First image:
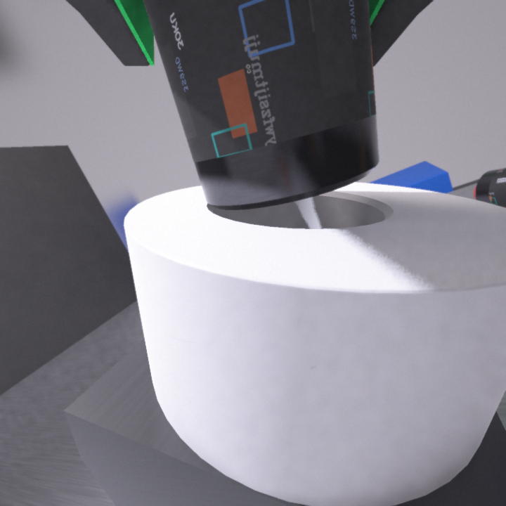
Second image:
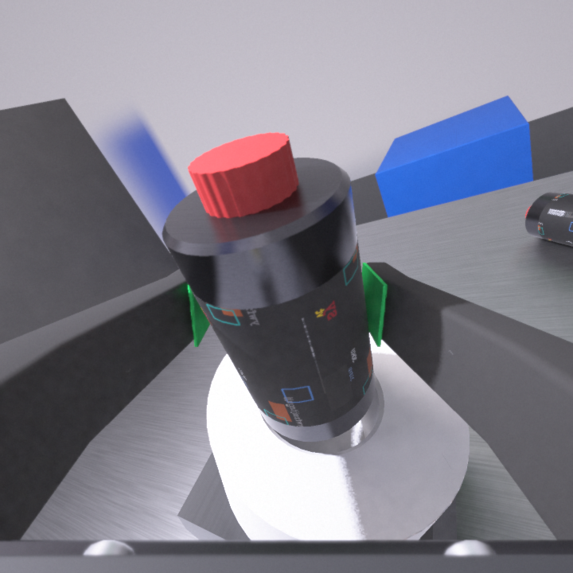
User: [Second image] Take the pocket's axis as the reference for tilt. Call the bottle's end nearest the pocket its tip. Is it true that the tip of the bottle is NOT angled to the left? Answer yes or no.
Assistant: yes
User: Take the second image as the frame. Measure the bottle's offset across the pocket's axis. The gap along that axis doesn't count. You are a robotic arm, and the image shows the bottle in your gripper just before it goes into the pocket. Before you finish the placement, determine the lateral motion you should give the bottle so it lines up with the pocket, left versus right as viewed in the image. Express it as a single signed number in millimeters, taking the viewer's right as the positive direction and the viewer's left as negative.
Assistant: +3 mm
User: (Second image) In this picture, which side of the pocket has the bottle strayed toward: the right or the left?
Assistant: It has strayed toward the left.
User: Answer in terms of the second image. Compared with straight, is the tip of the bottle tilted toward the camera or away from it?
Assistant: The tip is tilted 2° away from the camera.
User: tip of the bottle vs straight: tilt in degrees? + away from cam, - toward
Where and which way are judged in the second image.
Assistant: +2°
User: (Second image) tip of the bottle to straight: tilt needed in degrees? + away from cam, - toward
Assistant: -2°
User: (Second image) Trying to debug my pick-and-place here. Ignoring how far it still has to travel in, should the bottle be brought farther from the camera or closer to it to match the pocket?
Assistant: Farther
